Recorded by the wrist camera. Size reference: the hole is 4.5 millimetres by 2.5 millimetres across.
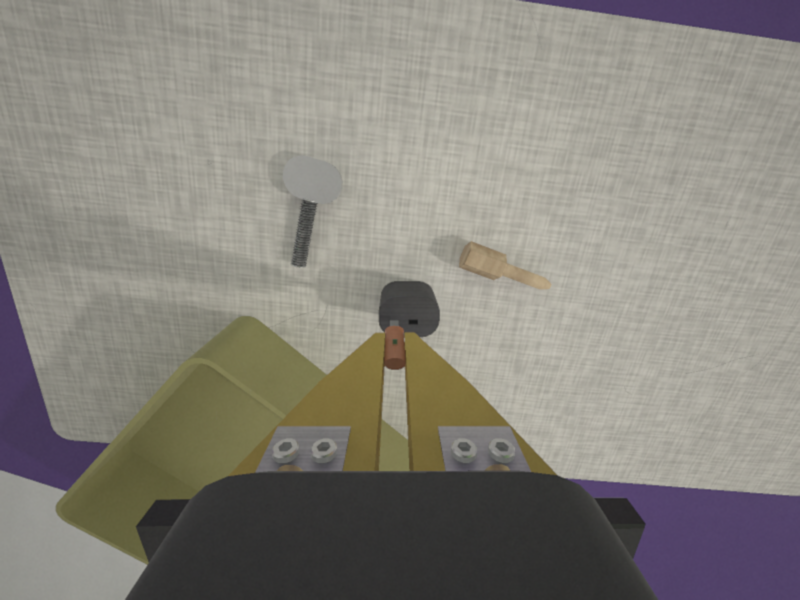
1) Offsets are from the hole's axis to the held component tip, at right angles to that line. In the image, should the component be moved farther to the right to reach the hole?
Yes

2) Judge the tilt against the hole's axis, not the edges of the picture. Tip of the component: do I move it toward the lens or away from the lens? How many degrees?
Toward the lens, 2°

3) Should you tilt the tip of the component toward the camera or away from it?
toward

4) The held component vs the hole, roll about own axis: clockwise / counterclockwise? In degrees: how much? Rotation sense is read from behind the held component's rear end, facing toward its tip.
Hard to tell from this view: somewhere between 5 degrees clockwise and 26 degrees counterclockwise. A closer look or another angle would help.

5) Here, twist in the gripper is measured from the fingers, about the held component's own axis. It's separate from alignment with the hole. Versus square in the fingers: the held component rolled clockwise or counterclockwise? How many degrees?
Hard to tell from this view: somewhere between 15 degrees clockwise and 16 degrees counterclockwise. A closer look or another angle would help.

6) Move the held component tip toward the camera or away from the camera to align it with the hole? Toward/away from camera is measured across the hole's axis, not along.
away
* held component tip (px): [394, 322]
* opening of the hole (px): [413, 322]
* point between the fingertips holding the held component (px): [394, 343]
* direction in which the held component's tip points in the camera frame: [-0.02, -0.30, 0.95]
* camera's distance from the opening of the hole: 15.5 cm
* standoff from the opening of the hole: 2.7 mm
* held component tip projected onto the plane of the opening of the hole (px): [394, 320]
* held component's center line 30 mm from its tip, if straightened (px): [393, 353]
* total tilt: 2 degrees
